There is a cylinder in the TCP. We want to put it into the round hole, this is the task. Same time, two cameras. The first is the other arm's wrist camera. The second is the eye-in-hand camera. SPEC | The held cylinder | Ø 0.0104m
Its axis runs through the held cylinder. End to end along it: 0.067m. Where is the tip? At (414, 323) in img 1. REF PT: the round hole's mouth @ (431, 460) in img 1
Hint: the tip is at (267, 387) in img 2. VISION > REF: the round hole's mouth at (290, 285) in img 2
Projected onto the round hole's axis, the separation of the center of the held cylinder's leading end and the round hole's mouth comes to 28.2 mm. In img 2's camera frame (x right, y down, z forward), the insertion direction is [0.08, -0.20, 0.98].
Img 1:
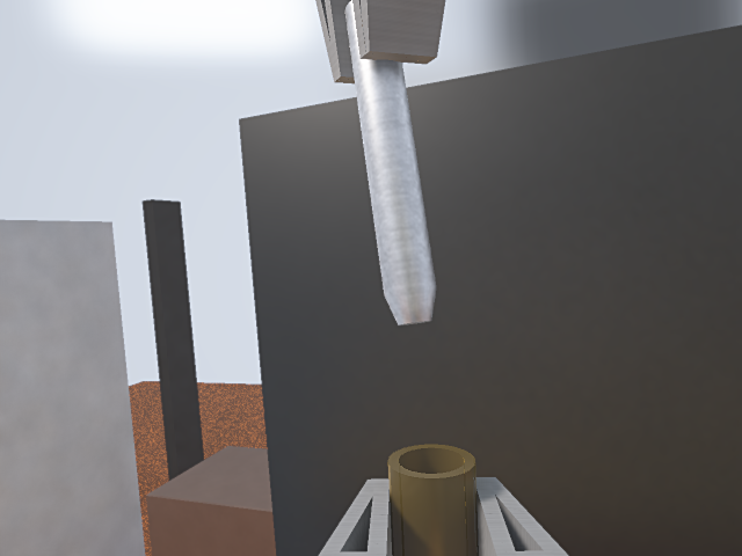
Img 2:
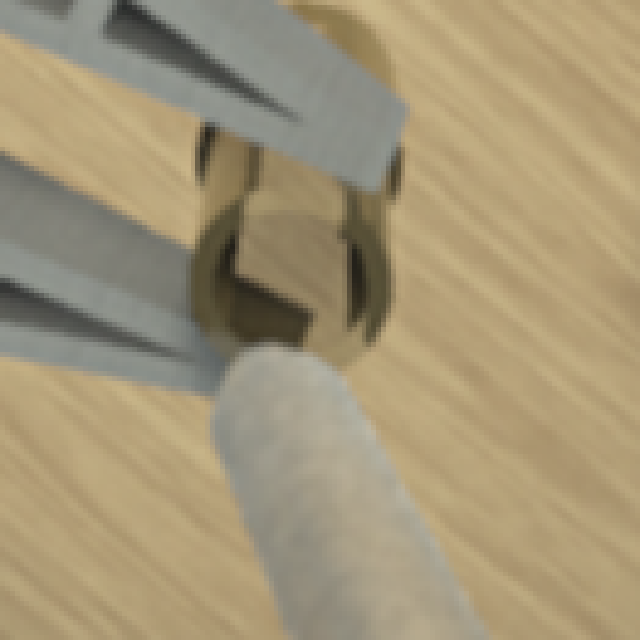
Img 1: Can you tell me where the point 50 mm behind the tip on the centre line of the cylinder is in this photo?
(380, 84)
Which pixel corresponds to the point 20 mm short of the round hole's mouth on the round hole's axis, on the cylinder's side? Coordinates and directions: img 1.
(427, 362)
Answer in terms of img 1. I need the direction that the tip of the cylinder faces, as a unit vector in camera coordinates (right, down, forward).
[0.13, 0.98, -0.14]
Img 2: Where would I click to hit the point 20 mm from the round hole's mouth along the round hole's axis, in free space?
(283, 379)
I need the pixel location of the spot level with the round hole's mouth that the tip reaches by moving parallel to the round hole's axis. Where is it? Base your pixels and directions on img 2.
(278, 253)
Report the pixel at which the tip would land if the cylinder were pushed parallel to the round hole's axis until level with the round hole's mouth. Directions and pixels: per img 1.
(420, 464)
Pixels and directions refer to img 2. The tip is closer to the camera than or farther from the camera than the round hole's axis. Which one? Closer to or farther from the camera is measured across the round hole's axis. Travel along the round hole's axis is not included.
Closer
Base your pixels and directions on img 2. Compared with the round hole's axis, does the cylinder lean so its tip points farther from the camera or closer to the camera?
Farther
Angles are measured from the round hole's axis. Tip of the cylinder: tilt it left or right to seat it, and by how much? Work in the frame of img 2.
Right by 12.3°
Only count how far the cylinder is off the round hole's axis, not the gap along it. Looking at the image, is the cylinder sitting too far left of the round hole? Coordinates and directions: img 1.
Yes
